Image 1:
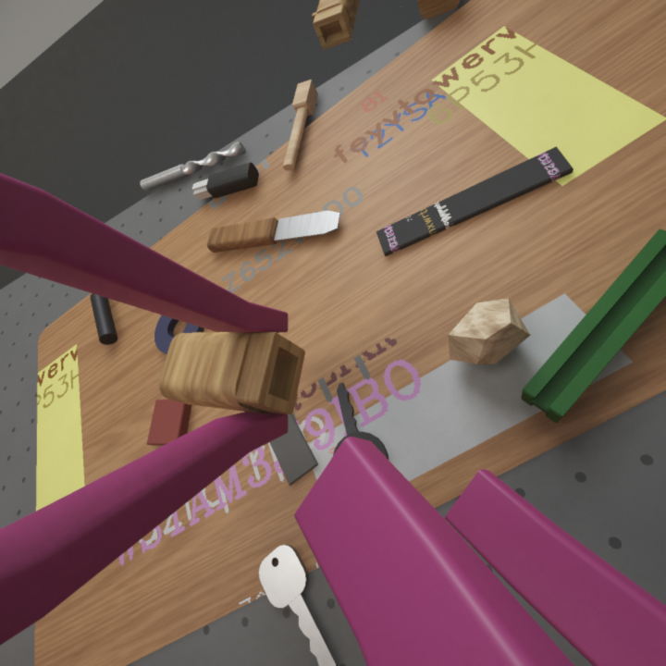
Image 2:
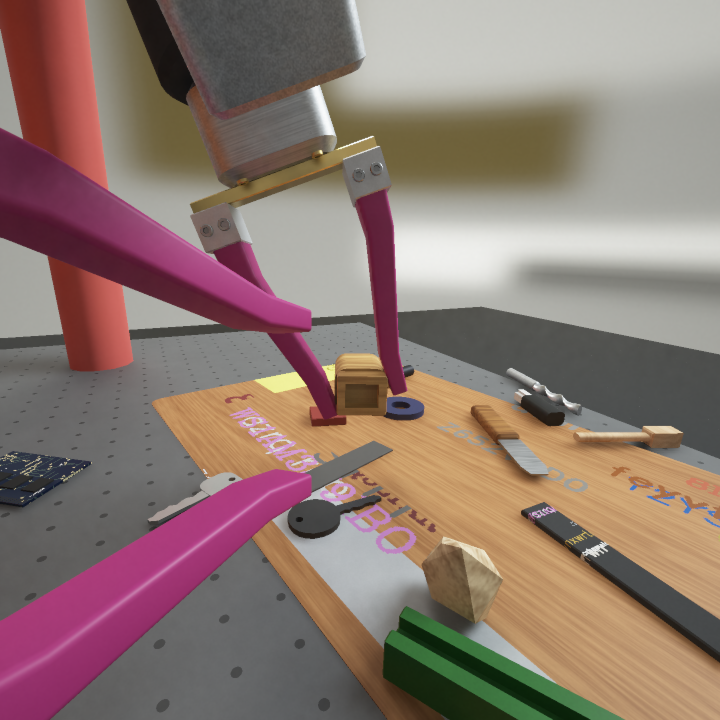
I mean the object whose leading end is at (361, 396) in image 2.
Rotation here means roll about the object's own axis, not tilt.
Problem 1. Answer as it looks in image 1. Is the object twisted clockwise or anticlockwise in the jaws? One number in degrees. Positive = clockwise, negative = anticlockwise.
20.3
